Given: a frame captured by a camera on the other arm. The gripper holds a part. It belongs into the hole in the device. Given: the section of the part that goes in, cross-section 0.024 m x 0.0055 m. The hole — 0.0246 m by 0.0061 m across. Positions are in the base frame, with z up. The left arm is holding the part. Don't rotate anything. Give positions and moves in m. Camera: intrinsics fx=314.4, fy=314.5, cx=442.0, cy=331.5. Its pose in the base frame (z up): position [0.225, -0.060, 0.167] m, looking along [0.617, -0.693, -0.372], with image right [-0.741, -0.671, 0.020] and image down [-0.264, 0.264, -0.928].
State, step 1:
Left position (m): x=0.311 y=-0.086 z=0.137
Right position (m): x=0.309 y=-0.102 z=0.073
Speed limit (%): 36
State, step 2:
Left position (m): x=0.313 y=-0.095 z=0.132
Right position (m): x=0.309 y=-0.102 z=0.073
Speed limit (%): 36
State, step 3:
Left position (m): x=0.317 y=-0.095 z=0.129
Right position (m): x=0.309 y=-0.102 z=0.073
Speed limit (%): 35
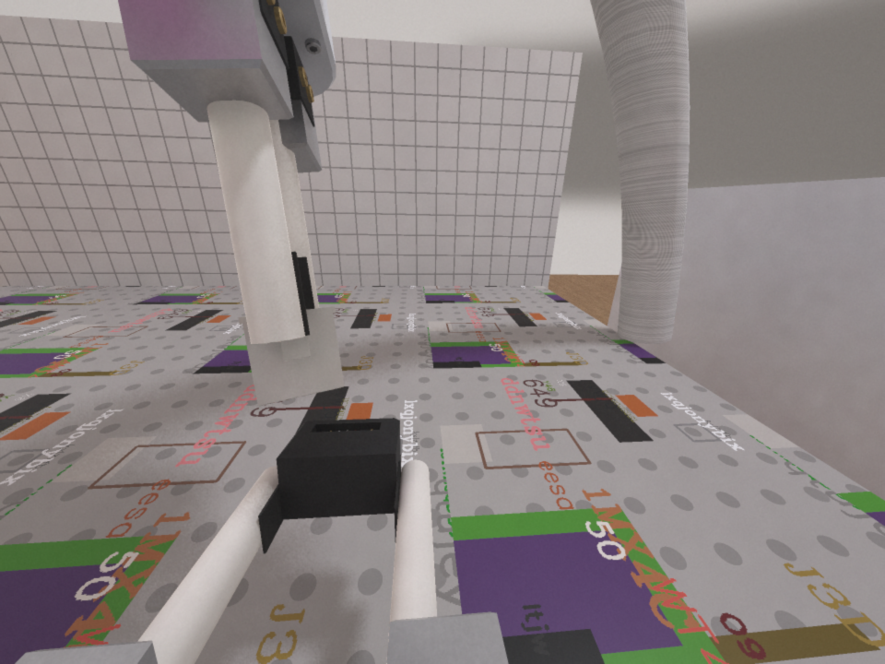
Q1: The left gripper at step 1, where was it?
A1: x=0.311 y=-0.086 z=0.137
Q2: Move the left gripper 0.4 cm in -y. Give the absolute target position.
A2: x=0.317 y=-0.099 z=0.129
